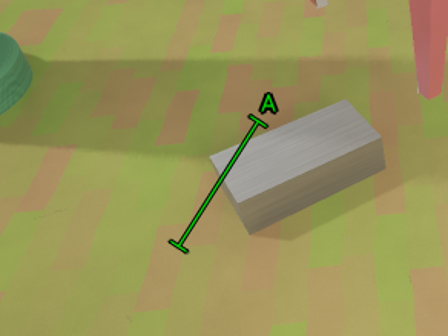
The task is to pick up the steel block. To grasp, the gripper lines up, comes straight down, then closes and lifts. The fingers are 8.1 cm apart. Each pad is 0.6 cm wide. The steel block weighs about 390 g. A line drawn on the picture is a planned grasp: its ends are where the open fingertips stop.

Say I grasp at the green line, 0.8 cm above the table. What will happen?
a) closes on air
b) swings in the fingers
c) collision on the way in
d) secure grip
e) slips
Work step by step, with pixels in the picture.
Open fingertips: (178, 246) and (258, 121)
Way in: clear.
The fingers overlap it by 1.2 cm from their tips.
They meet a corner or a slope.
That's too steep for friction to hold.
Answer: e
